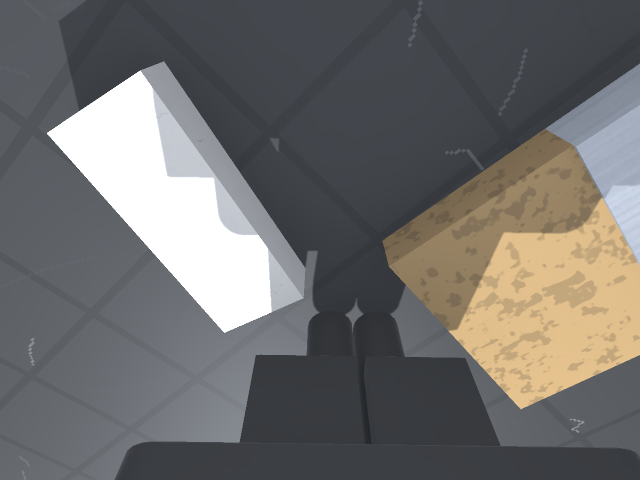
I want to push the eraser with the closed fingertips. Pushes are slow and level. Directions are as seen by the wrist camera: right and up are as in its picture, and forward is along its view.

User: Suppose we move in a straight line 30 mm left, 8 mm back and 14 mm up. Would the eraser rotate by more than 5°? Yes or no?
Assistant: Yes

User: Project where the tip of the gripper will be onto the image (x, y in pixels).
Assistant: (238, 286)

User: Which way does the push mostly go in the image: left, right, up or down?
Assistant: left

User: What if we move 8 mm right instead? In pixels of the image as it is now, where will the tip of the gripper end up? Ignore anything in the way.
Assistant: (381, 333)
